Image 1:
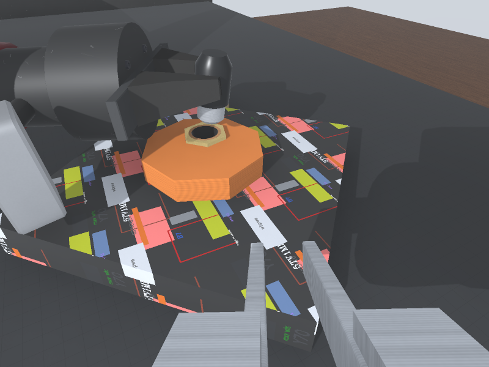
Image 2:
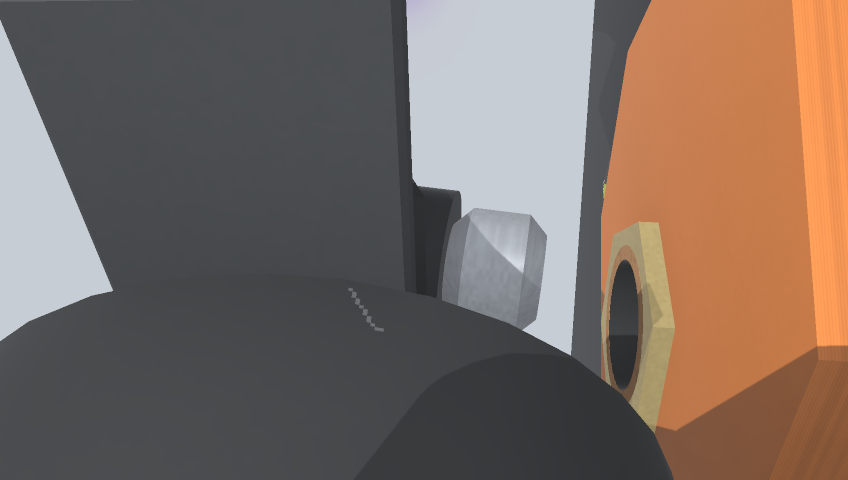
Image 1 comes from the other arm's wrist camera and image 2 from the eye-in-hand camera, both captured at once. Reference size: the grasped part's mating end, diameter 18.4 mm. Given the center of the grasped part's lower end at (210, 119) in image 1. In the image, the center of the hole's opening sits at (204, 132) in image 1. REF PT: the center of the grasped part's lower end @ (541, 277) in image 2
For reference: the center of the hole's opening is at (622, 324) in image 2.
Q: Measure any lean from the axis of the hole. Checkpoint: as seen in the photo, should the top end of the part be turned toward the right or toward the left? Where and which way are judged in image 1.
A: left
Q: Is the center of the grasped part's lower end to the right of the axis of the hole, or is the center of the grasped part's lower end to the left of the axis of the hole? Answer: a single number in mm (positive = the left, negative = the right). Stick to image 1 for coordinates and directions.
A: -4.5
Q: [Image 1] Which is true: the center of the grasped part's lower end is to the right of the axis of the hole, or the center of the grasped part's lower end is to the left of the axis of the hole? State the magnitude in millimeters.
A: 4.5 mm right
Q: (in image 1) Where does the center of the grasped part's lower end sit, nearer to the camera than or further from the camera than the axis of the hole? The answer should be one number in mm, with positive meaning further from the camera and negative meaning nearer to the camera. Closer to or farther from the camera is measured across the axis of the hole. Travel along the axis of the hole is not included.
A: -4.5
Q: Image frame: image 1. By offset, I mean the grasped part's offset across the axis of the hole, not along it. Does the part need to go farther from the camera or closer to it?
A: Farther from the camera, by 4.5 mm.
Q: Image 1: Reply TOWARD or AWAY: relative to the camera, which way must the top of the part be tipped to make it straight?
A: AWAY
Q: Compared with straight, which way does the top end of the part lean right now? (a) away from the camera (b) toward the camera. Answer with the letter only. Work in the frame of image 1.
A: b
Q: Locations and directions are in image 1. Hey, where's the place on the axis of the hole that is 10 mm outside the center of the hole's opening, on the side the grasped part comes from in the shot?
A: (203, 119)
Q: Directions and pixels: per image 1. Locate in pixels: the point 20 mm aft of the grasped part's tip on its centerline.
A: (212, 92)
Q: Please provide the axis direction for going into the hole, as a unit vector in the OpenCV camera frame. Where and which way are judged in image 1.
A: [0.00, 0.80, 0.59]
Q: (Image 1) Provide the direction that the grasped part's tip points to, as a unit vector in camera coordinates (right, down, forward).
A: [-0.11, 0.79, 0.61]
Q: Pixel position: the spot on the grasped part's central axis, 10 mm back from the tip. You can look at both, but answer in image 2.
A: (475, 268)
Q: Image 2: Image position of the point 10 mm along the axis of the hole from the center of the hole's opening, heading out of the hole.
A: (553, 320)
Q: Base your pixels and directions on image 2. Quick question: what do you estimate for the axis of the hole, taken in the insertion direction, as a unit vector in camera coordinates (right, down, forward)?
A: [1.00, 0.05, -0.07]
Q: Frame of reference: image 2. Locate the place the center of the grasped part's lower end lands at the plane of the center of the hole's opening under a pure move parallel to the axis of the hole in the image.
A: (621, 281)
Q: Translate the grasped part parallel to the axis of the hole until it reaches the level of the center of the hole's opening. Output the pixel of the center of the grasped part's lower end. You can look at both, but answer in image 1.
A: (211, 134)
